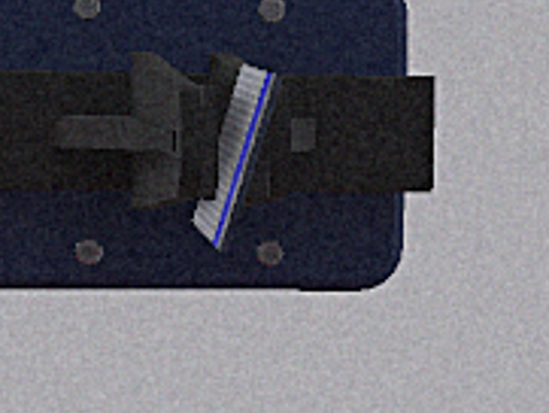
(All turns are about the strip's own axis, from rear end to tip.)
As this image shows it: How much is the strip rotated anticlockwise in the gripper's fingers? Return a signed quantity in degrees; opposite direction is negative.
-18
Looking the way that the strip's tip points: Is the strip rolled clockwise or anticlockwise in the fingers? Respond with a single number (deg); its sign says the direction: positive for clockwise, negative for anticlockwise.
-18
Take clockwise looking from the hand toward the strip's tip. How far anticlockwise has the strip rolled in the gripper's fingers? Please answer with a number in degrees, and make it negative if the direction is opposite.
18
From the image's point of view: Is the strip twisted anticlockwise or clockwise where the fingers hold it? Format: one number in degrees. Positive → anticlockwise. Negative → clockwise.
-18
